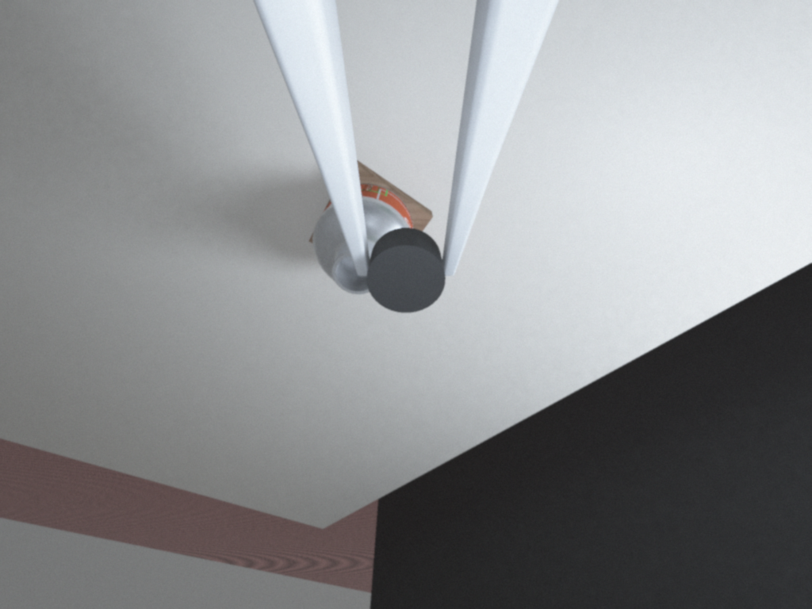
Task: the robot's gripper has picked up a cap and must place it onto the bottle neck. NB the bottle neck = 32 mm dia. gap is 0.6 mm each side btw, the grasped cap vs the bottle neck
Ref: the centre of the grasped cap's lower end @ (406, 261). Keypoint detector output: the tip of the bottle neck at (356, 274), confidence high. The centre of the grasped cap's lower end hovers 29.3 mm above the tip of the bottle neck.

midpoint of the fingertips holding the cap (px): (405, 270)
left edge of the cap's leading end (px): (371, 254)
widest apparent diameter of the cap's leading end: 70 px
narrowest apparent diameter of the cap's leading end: 63 px
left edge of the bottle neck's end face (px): (332, 270)
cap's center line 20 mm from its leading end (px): (406, 281)
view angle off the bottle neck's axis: 31.4 degrees
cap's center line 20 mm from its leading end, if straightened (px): (405, 281)
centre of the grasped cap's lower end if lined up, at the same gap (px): (348, 300)
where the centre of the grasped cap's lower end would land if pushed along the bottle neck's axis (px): (406, 238)
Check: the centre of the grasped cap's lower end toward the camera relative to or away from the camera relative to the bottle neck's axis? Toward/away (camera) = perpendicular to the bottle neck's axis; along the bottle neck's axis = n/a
toward
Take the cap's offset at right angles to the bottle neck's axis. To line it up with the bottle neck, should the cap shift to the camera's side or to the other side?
the other side
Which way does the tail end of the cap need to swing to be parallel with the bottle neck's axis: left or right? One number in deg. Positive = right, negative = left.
-0.5
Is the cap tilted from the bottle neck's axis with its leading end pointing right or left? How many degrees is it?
left, 0.5 degrees
